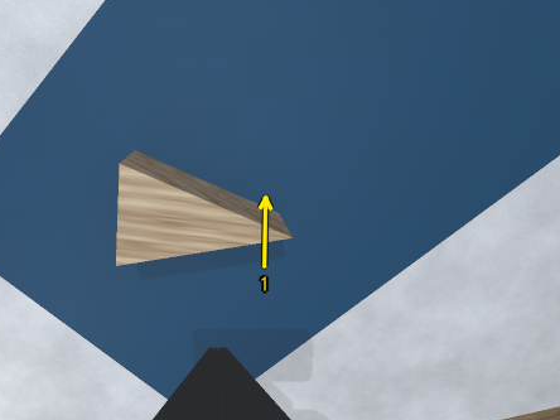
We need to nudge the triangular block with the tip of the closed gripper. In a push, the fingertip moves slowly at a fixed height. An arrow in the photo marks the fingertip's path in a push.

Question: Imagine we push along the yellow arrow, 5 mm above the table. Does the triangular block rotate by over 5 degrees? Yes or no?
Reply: Yes
